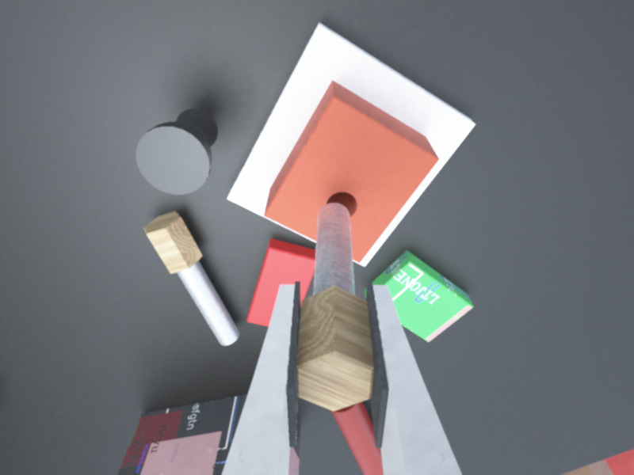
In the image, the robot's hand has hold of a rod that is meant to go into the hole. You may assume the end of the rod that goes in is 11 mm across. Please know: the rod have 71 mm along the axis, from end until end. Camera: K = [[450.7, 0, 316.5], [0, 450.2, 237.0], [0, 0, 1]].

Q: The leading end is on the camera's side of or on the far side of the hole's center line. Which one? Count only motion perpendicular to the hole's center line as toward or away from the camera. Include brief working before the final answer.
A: Leading end at [333, 217], hole at [341, 205]
Gap along the axis ≈ 10.7 mm
Pushed straight in, it lands at [333, 202]
Its miss has a component of 3.6 px towards the camera
Scale that way ≈ 2.45 px/mm
Offset = 3.6 / 2.45 = 1.5 mm
So: camera's side
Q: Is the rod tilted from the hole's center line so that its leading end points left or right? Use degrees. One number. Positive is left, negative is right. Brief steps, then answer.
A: Leading end at [333, 217]
50 mm back along its center line: [334, 315]
If it were straight, that would be at [338, 315]
The difference has a component of 4.4 px left
At about 4.04 px/mm, that's 4.4 / 4.04 = 1.1 mm
Its back end leans asin(1.1 / 50) = 1° that way, so its leading end points right
So: -1
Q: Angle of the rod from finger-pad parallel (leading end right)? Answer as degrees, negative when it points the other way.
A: +1
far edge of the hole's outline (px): [342, 219]
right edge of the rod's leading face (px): [349, 216]
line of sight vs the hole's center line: 28°
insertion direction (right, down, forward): [0.01, -0.52, 0.85]
